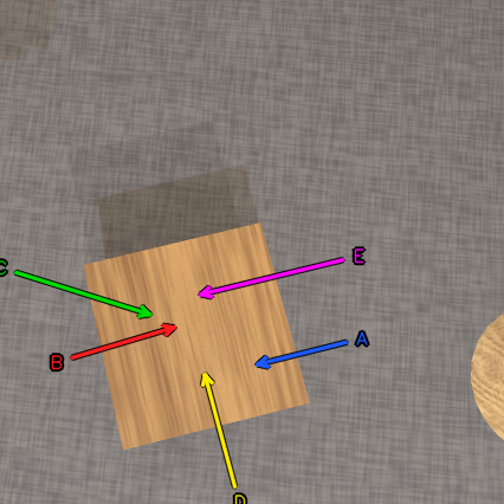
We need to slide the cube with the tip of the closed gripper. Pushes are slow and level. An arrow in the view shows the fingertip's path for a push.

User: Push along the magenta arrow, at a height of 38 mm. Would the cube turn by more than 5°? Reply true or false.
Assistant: true

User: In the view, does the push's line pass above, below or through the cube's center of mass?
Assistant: Above it

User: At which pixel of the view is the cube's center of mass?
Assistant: [194, 338]

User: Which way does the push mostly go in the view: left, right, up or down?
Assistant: left

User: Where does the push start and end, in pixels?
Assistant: From [342, 259] to [201, 294]
